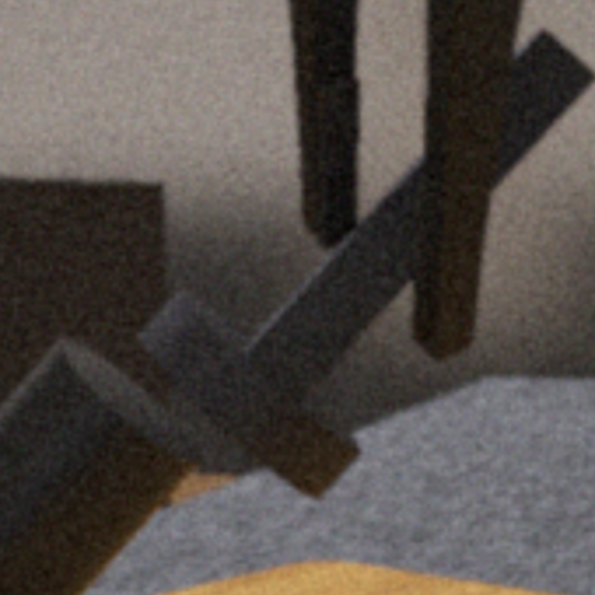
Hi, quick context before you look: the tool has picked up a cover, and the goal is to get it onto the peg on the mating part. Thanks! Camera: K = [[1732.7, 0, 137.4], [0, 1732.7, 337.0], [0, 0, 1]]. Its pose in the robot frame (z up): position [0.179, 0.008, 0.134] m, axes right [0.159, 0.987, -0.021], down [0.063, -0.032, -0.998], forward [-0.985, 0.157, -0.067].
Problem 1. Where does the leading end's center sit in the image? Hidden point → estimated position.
[229, 417]
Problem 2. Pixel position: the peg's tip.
[131, 400]
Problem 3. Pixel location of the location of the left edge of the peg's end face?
[61, 338]
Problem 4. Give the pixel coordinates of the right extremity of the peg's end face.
[201, 462]
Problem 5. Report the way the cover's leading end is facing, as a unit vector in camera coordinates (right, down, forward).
[-0.67, 0.74, 0.11]
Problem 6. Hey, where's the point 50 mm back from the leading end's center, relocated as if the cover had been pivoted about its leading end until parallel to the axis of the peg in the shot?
[463, 153]
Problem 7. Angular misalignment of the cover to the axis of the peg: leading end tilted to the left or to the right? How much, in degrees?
Left, 1°
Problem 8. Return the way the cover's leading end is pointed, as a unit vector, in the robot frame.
[-0.17, -0.66, -0.73]
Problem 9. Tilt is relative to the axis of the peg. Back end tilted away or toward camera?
away
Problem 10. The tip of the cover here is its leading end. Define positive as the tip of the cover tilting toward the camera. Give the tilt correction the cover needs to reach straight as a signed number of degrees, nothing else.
-2
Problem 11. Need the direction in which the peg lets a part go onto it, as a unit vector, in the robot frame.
[-0.21, -0.64, -0.74]
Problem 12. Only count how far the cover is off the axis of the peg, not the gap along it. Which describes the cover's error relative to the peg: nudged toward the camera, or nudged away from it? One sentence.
It's nudged away from the camera.
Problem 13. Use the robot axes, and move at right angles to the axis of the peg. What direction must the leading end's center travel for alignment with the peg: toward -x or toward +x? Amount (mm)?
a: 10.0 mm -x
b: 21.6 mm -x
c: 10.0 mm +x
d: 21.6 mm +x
c
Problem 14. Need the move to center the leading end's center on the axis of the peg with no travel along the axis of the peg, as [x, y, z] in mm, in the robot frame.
[10.0, -12.3, 7.8]
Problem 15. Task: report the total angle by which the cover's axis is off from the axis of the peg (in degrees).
2°
